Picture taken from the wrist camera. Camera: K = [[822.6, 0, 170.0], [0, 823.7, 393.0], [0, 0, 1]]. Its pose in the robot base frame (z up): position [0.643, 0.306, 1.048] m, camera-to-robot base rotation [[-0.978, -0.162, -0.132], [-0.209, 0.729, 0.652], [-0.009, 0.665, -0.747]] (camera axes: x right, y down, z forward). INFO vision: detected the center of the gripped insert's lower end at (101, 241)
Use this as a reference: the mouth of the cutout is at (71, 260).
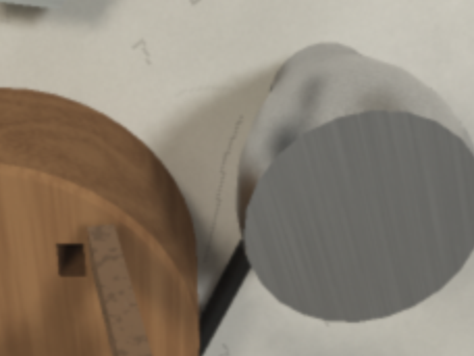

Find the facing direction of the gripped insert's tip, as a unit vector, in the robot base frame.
[0.21, 0.01, -0.98]
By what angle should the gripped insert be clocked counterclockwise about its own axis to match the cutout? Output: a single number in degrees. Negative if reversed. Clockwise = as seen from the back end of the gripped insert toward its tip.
0
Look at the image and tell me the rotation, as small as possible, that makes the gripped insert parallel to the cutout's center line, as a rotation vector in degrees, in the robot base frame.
[-1, 12, 0]
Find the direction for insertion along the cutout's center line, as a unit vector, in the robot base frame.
[0.00, 0.00, -1.00]
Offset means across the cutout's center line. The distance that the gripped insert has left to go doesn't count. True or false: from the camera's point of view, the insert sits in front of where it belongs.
True
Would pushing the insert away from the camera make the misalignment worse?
No
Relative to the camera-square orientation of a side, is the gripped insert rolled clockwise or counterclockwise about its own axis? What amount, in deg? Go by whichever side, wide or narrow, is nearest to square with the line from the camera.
clockwise, 9 degrees
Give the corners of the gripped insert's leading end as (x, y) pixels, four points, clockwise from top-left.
(86, 226), (113, 223), (115, 255), (89, 258)
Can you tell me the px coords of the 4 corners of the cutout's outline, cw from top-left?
(56, 244), (83, 244), (86, 277), (59, 276)
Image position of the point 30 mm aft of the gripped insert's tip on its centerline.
(127, 338)
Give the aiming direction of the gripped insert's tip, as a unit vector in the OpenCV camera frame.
[-0.20, -0.67, 0.71]
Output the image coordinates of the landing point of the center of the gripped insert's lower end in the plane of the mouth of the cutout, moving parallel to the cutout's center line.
(102, 231)
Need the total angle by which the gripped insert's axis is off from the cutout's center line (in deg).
12 degrees
